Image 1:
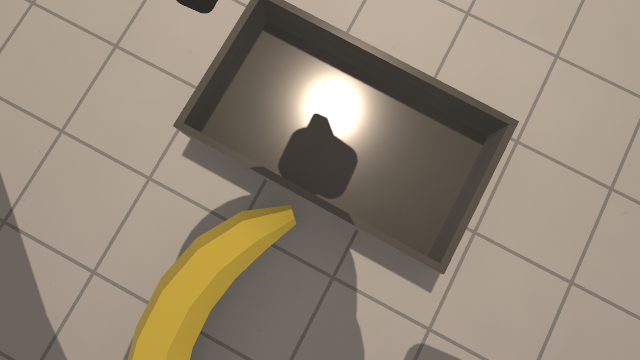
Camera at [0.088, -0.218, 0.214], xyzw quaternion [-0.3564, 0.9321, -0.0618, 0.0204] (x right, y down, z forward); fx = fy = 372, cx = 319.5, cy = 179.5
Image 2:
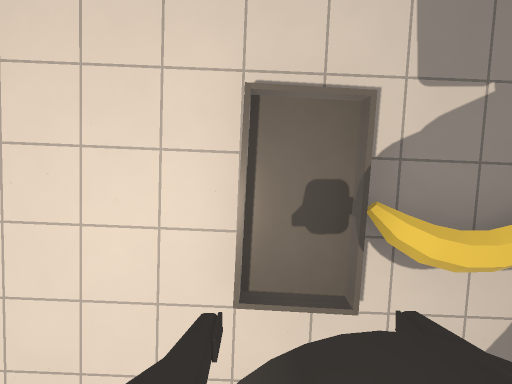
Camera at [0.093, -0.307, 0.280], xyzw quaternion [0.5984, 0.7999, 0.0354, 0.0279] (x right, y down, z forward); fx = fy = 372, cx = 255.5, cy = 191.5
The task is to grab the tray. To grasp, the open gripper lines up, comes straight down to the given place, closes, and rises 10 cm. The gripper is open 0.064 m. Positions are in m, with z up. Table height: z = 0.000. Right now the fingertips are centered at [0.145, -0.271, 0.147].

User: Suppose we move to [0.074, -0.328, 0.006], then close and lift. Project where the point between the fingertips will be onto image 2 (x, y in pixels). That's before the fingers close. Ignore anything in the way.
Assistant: [235, 125]

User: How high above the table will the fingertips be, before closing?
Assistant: 0.006 m

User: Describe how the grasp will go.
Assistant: It's held firmly, and lifts cleanly.

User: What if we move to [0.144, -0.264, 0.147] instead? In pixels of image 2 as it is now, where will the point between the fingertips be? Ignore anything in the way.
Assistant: [327, 323]

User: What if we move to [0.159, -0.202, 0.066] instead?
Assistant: [394, 314]

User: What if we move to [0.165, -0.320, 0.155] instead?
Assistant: [163, 345]

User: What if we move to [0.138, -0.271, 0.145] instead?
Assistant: [313, 300]

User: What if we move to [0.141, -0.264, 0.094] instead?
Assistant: [310, 272]

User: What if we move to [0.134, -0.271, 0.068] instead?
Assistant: [295, 242]

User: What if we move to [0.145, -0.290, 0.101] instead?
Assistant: [260, 270]

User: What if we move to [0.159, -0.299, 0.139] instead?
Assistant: [227, 325]
